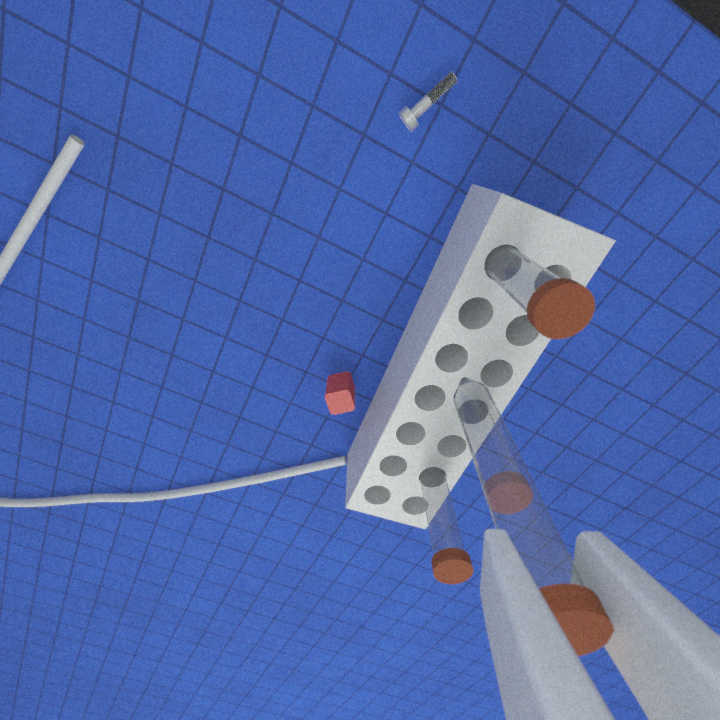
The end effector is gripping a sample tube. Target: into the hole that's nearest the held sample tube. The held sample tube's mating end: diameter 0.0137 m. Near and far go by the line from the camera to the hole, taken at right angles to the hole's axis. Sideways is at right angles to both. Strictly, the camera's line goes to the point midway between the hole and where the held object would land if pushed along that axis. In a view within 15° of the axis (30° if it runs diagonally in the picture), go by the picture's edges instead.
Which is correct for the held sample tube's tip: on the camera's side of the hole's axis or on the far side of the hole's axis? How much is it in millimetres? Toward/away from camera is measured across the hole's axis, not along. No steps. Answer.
1.8 mm to the far side

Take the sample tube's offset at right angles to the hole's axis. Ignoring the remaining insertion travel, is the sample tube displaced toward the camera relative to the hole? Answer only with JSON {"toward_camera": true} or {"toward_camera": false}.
{"toward_camera": false}

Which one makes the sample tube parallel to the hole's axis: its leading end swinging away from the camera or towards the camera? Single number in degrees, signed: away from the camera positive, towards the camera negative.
-1

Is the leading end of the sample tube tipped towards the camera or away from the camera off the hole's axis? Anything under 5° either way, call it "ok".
ok

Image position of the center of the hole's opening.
(451, 358)

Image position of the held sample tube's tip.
(464, 380)

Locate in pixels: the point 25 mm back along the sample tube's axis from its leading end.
(479, 417)

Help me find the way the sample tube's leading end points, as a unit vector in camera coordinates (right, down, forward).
[0.04, -0.47, 0.88]

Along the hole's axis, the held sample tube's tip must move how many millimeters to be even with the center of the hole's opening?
17.5 mm

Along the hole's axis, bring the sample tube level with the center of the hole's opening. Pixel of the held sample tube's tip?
(455, 360)

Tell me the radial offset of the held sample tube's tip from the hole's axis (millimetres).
2.2
